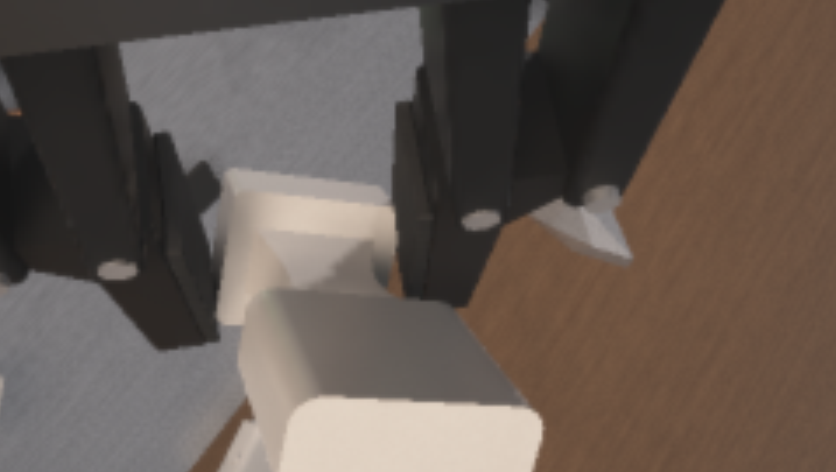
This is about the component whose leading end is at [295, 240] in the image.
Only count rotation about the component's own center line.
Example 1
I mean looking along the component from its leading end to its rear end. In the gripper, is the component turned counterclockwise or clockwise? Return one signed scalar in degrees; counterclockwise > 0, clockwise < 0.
18

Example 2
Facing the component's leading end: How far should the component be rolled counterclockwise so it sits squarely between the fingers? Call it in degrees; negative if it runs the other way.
-18

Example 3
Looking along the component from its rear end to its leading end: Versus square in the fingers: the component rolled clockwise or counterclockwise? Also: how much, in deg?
clockwise, 18°

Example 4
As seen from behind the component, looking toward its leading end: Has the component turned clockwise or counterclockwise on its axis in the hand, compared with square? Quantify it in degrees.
clockwise, 18°
